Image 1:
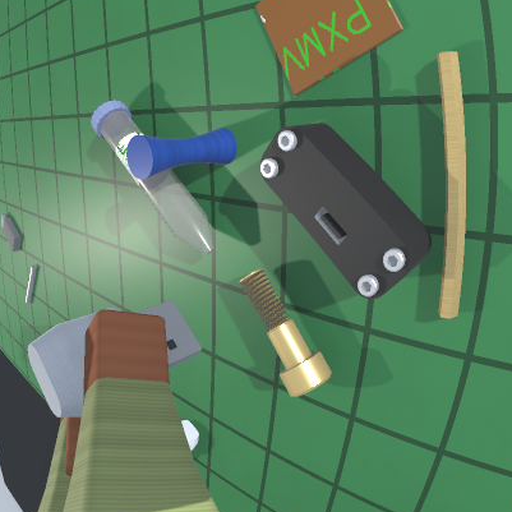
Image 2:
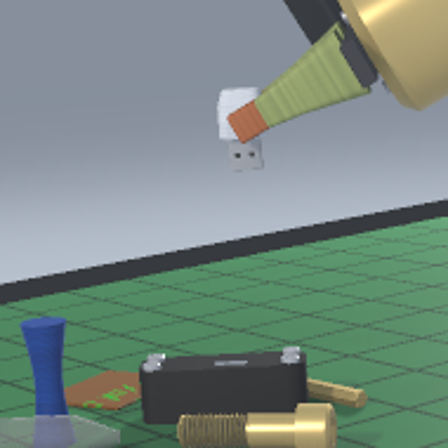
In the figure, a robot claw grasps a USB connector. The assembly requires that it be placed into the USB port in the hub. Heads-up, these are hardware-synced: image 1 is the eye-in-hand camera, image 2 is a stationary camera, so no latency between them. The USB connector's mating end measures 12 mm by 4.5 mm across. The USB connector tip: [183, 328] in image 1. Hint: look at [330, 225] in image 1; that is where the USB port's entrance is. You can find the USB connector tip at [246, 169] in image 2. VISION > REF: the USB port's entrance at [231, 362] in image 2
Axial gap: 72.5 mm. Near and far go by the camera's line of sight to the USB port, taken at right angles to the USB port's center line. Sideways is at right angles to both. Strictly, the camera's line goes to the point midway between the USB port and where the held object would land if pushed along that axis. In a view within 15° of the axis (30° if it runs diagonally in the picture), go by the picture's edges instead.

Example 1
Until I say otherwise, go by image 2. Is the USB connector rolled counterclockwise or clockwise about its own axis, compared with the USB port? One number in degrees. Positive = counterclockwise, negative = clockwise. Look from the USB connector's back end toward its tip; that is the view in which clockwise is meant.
-2
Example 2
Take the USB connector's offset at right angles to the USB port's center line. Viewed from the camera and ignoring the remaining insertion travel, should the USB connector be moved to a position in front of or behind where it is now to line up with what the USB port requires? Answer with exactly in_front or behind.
in_front
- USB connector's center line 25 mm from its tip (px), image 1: [69, 371]
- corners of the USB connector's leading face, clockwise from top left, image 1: [172, 298], [203, 348], [193, 357], [164, 309]
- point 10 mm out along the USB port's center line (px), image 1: [314, 233]
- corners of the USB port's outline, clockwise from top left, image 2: [214, 362], [248, 360], [247, 363], [213, 365]
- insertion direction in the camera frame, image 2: [0.08, 0.98, 0.18]
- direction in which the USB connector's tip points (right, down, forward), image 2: [0.09, 0.97, 0.22]
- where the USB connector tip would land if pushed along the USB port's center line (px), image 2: [260, 358]
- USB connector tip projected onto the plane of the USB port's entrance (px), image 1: [359, 242]
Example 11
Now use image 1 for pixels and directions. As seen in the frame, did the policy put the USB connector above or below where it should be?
Below
